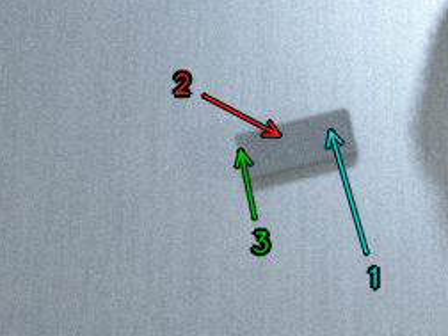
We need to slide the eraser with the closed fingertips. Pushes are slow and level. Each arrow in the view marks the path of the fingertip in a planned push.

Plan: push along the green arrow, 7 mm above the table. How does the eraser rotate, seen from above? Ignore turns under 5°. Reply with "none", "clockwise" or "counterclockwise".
clockwise
